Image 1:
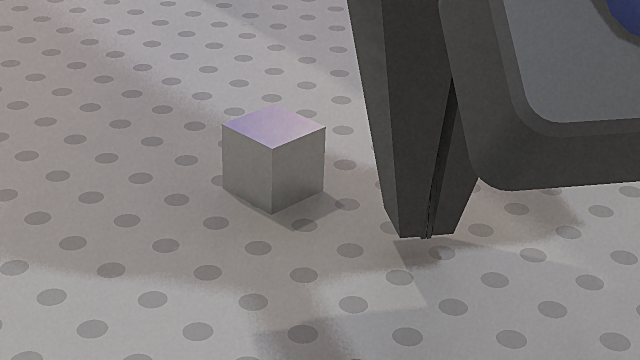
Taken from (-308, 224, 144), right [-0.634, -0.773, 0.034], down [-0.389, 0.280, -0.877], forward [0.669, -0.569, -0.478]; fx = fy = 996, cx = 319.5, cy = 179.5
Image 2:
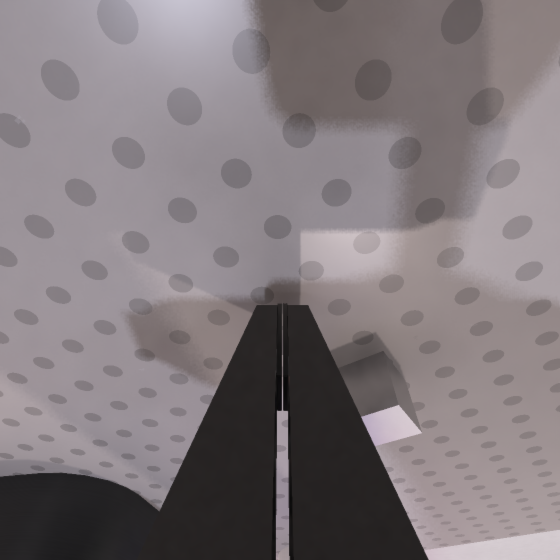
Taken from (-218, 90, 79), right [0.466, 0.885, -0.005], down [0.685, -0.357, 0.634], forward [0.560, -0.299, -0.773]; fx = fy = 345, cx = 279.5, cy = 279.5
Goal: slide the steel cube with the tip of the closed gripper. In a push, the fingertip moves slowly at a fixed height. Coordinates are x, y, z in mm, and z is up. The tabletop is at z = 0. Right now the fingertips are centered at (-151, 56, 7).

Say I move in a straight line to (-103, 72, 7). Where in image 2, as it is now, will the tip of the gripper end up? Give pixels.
(384, 389)

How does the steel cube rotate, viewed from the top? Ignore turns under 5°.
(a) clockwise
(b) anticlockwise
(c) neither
a
